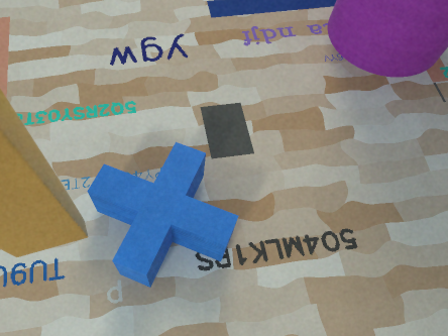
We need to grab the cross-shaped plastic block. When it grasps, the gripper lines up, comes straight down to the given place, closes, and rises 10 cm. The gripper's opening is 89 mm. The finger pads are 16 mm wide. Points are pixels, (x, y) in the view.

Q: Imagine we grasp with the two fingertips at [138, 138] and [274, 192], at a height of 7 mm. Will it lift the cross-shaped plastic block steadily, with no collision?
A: Yes
